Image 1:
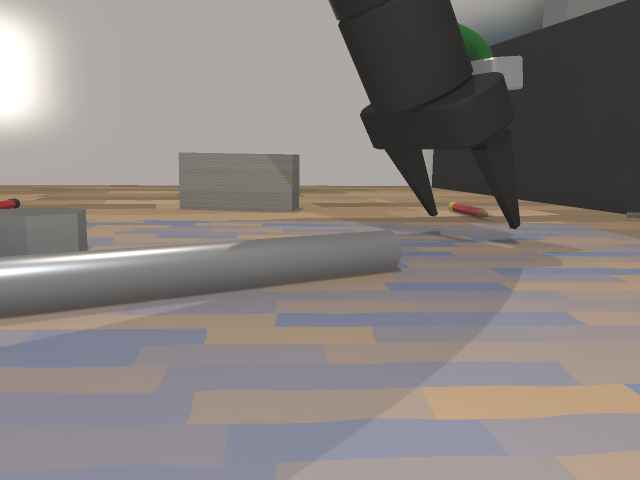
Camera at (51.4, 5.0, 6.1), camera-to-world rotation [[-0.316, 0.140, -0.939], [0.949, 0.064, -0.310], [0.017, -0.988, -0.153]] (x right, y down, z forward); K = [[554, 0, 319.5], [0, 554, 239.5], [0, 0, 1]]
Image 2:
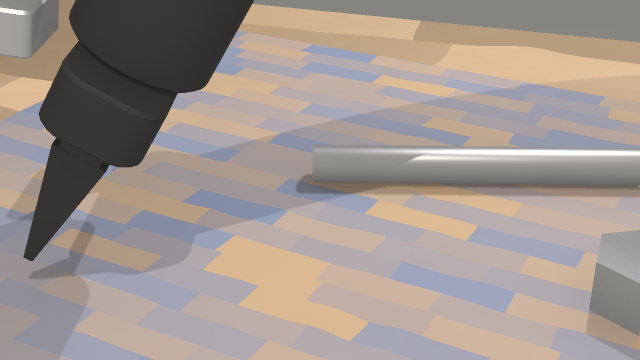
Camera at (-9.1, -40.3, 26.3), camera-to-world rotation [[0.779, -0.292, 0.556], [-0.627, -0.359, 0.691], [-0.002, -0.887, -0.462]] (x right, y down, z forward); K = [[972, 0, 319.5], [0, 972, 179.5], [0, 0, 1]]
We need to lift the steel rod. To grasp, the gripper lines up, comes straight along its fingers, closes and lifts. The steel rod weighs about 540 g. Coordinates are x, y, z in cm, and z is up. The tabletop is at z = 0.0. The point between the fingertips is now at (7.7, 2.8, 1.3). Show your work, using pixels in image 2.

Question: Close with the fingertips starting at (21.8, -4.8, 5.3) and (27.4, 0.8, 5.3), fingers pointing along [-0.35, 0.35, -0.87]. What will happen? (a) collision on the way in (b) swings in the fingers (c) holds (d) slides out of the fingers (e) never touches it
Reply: Open fingertips: (353, 119) and (363, 66)
Their height above the table: 5.3 cm
Way in: clear.
Between the pads: nothing. They close 3.6 cm short of it.
Answer: e
